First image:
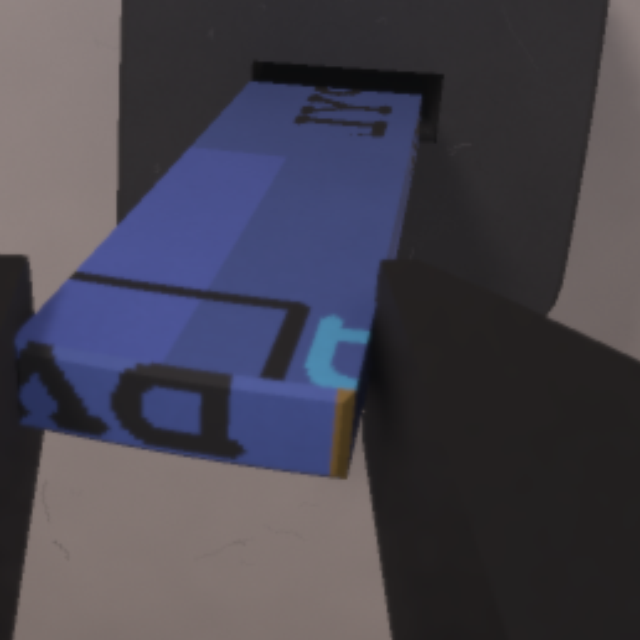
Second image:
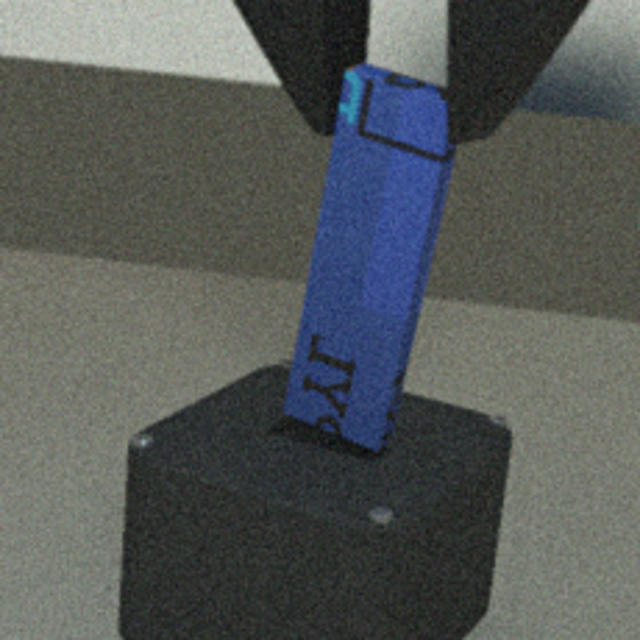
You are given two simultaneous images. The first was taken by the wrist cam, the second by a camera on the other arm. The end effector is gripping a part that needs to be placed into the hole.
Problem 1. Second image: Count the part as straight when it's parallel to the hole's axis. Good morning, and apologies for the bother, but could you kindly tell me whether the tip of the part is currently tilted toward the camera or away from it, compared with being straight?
Away
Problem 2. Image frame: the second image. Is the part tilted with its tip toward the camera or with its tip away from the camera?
It's tilted 8° with its tip away from the camera.
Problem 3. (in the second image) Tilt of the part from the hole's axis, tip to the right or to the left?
Left
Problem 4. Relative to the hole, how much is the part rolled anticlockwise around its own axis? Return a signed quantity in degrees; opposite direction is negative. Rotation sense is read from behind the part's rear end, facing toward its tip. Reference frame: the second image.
2
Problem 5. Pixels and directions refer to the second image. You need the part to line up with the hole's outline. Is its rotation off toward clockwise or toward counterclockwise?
It's off toward counterclockwise.
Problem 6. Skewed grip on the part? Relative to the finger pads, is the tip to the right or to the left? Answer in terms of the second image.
Left
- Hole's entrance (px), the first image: (345, 102)
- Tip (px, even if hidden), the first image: (334, 113)
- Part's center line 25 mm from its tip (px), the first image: (305, 170)
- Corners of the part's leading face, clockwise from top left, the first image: (255, 85), (416, 98), (413, 140), (254, 126)
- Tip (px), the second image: (337, 427)
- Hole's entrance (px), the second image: (328, 439)
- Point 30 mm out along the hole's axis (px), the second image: (341, 308)
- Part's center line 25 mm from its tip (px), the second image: (357, 325)
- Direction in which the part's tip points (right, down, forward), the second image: [-0.16, 0.88, 0.44]
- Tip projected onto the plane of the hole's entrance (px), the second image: (335, 440)
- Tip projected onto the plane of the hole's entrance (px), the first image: (334, 105)
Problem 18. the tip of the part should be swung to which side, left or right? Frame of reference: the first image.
left
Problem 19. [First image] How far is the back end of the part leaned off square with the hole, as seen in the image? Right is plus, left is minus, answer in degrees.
-7°
